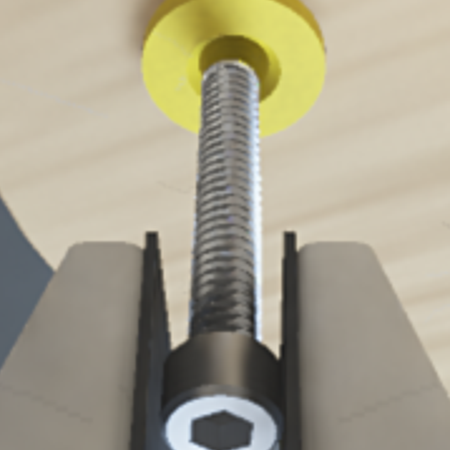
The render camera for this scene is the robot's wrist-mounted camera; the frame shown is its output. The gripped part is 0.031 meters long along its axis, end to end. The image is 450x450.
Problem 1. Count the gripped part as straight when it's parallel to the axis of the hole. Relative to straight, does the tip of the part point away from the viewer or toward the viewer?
away
